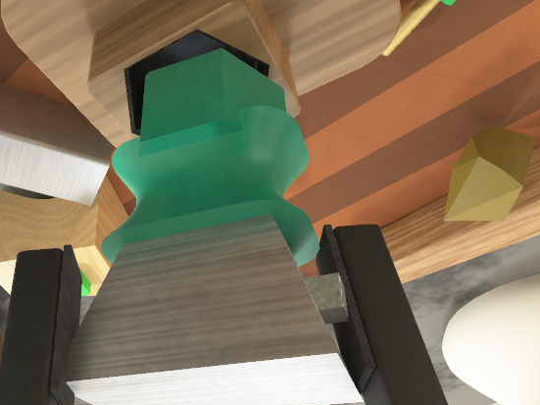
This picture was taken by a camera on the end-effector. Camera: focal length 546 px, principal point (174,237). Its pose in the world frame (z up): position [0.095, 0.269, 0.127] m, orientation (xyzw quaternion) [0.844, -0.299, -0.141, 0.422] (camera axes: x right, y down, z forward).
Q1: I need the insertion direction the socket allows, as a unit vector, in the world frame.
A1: [0.00, 0.00, -1.00]
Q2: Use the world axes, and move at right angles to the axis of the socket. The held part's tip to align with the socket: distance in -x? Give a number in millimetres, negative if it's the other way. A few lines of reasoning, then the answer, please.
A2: Move right ≈ -2.4 mm, along [0.84, -0.54, 0.00]
Move away from the camera ≈ 0.8 mm, along [-0.54, -0.84, 0.00]
x: -2.4 × 0.84 + 0.8 × -0.54 = -2.4 mm
Answer: +2.4
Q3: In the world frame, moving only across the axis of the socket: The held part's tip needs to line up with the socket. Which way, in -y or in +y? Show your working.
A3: Move right ≈ -2.4 mm, along [0.84, -0.54, 0.00]
Move away from the camera ≈ 0.8 mm, along [-0.54, -0.84, 0.00]
y: -2.4 × -0.54 + 0.8 × -0.84 = 0.6 mm
Answer: +y
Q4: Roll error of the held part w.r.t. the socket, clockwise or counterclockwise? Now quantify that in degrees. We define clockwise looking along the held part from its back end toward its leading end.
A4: 8° clockwise
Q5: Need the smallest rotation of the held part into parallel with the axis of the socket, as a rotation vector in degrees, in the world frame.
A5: [-3, 6, 0]
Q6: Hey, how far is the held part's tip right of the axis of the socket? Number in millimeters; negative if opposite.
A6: +2.4
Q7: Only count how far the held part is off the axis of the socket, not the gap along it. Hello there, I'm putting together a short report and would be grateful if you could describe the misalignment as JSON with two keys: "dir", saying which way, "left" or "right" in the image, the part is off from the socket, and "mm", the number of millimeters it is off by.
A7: {"dir": "right", "mm": 2.4}
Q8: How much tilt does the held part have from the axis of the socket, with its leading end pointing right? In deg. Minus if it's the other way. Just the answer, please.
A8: +3
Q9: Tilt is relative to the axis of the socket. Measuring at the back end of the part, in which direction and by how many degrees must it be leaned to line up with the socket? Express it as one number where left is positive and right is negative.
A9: -3°
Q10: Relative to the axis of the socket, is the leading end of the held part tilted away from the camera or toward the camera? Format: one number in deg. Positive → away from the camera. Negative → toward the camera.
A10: -5
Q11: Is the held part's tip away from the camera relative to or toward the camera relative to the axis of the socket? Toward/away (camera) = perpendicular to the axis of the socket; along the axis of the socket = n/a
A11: Toward
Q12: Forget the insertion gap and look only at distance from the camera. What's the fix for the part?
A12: Move it away from the camera.
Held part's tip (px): (209,106)
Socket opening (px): (196,100)
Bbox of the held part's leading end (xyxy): [145, 50, 277, 150]
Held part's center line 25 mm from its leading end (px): (208,212)
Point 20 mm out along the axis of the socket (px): (200,173)
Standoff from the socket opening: 3.0 mm
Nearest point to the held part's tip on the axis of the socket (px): (196,110)
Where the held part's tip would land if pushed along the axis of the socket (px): (208,96)
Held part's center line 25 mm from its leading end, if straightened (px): (216,203)
